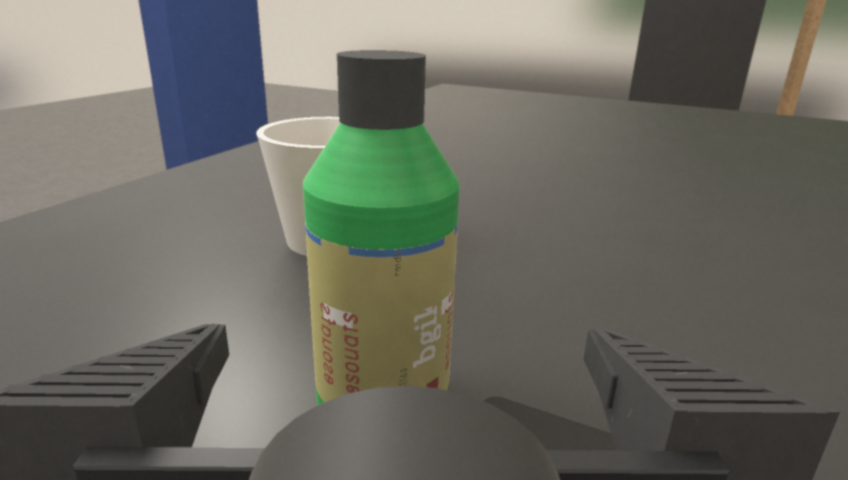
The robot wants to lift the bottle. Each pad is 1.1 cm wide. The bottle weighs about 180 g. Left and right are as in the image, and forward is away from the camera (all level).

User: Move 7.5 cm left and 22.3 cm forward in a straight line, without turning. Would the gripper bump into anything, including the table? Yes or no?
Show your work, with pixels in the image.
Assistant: Path of the gripper's tip: (408, 341) to (303, 146)
Height above the table: 6.2 cm to 6.2 cm
After 7.3 cm, the body of the gripper hits the bottle at (382, 325).
Answer: Yes
